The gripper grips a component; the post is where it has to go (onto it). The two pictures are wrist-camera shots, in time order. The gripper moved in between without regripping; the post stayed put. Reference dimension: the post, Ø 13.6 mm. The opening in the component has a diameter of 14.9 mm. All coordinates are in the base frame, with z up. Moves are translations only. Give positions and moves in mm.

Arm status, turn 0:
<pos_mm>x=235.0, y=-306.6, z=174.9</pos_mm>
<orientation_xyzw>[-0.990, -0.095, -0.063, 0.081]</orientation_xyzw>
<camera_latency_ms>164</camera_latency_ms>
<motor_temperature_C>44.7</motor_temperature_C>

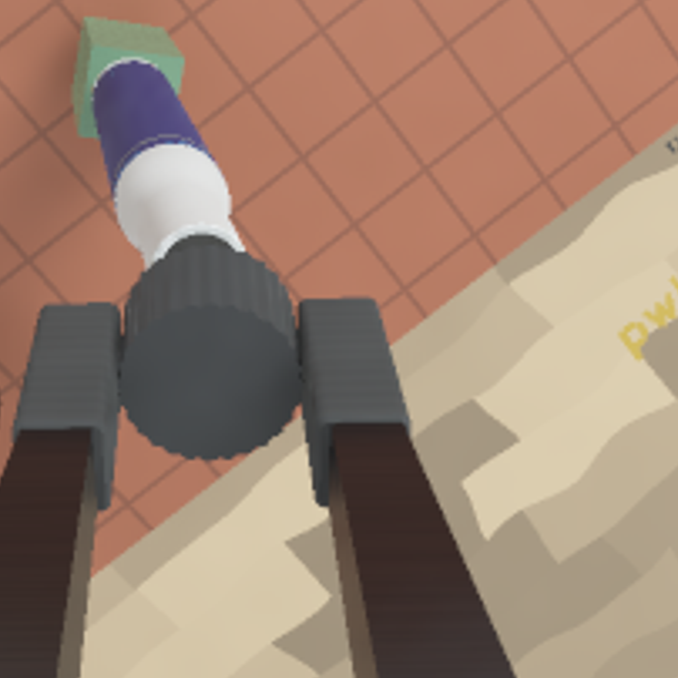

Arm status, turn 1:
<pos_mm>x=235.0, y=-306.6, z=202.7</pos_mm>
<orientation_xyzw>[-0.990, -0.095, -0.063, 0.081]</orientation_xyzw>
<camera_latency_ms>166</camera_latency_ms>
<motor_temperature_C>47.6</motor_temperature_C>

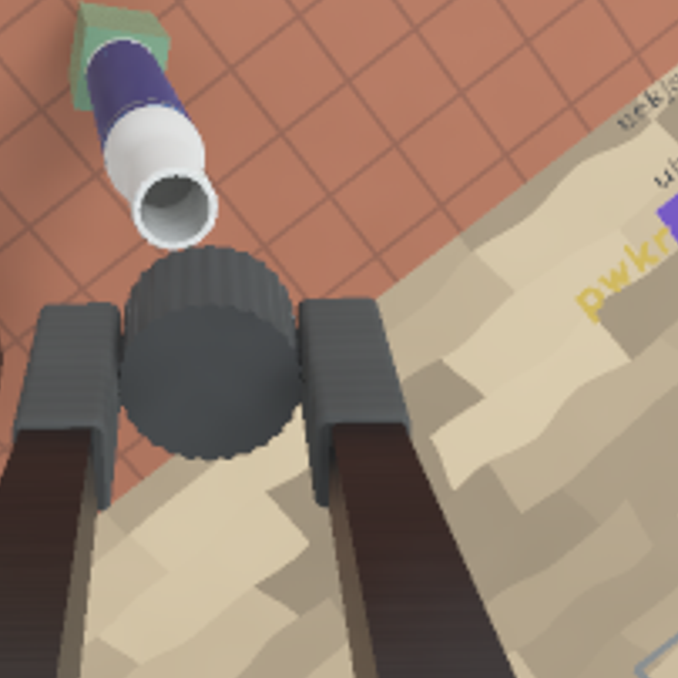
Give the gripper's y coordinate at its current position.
-306.6
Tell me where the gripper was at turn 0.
x=235.0, y=-306.6, z=174.9
